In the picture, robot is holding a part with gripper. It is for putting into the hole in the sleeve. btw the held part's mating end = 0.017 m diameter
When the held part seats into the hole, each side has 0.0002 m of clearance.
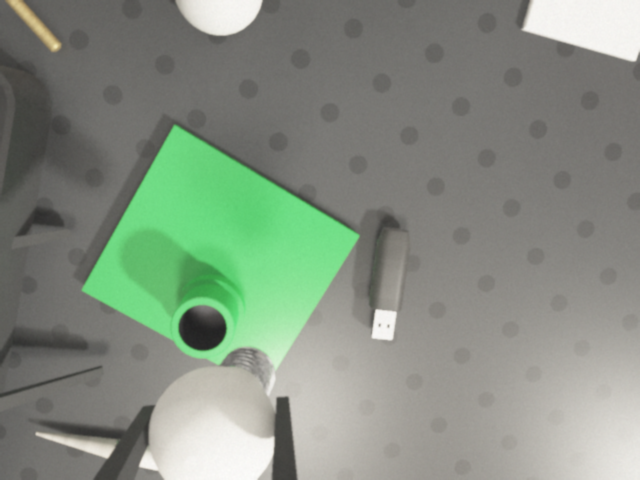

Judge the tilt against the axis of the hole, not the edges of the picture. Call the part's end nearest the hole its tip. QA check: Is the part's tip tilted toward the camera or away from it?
The tip is tilted 4° toward the camera.

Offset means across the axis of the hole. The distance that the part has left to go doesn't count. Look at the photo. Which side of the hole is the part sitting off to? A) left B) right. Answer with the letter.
B

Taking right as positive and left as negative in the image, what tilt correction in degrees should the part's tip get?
-9°

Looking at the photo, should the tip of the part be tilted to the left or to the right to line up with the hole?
To the left.
